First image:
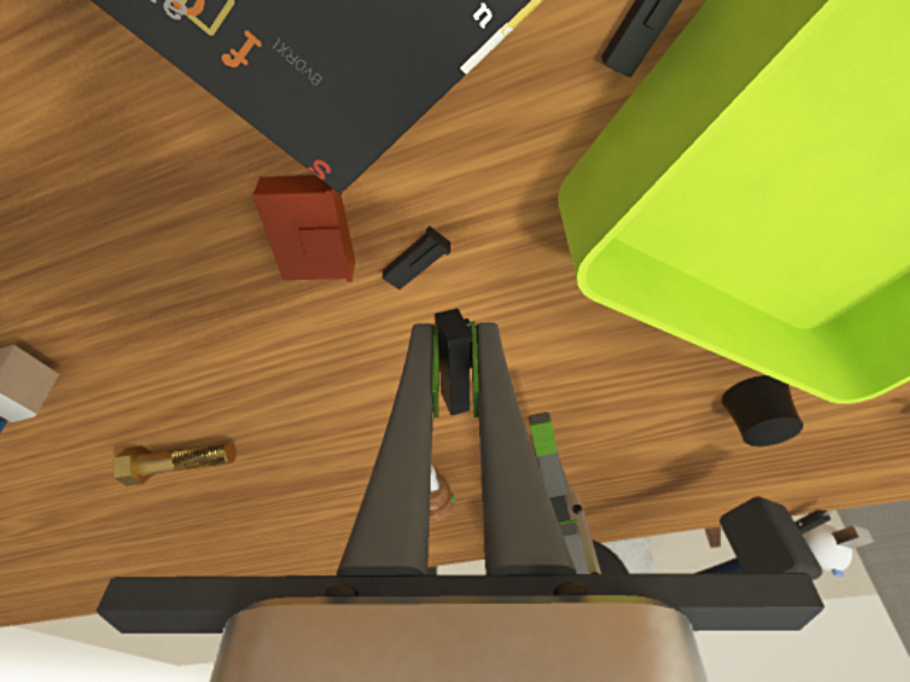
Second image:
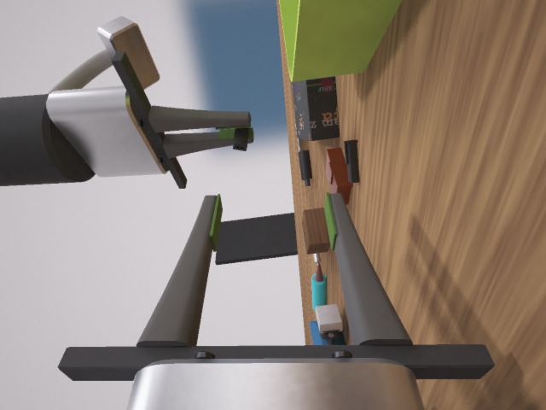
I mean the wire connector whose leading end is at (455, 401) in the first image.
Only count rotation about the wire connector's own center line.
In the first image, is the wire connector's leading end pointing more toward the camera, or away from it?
Away
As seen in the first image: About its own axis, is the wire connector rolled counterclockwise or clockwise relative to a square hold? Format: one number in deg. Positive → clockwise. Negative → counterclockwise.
-19
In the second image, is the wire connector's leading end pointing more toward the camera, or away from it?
Toward
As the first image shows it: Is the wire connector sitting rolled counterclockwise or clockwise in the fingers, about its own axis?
Counterclockwise
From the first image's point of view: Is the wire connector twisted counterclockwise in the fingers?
Yes
